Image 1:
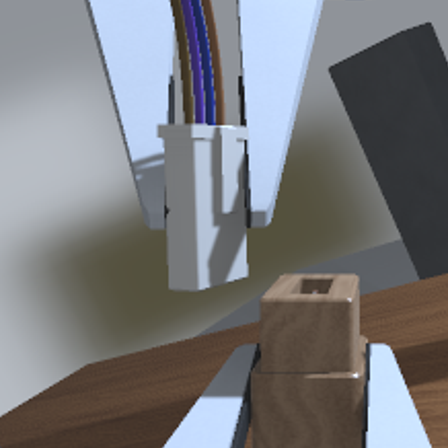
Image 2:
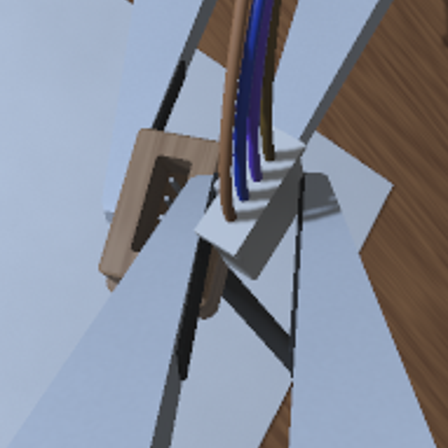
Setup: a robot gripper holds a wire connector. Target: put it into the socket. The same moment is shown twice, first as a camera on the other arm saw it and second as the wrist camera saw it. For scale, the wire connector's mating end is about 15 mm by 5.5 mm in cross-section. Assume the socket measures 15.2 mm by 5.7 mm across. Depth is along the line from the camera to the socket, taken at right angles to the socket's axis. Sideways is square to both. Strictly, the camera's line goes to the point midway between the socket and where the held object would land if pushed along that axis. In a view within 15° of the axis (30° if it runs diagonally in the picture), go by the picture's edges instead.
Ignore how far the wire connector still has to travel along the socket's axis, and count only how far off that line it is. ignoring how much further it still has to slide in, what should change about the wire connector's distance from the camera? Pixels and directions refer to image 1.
make it closer

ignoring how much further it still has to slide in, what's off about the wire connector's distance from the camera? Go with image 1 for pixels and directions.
it's too far

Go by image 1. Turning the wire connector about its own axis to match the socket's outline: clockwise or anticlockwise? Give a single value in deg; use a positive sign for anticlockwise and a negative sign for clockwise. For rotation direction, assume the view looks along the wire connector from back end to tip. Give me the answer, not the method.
19.9

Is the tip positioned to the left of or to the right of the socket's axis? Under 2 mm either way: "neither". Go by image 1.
left

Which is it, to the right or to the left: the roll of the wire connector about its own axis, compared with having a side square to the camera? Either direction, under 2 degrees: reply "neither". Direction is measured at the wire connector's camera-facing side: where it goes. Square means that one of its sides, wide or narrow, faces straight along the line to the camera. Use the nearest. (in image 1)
left

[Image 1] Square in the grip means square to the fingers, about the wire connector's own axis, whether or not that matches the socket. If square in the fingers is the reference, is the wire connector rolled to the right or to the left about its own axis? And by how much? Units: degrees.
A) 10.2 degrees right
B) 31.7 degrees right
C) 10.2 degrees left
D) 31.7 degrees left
D

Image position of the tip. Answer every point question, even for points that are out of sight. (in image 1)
(209, 283)

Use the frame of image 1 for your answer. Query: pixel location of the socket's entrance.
(313, 285)

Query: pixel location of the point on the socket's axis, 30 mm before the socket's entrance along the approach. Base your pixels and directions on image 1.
(310, 93)

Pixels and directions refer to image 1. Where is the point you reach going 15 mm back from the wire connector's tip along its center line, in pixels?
(207, 189)

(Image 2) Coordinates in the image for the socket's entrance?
(161, 205)

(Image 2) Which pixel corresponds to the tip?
(267, 229)

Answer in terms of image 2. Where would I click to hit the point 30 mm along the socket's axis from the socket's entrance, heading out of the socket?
(115, 146)

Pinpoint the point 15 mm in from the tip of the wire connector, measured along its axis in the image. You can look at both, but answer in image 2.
(258, 205)

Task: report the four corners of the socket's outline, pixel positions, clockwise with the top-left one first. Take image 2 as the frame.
(156, 154), (192, 161), (167, 257), (129, 250)

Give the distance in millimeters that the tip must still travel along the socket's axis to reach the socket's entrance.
0.1 mm

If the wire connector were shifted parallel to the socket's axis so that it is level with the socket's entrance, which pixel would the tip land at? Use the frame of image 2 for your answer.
(267, 229)

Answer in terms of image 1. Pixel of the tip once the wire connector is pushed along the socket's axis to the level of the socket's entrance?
(209, 284)
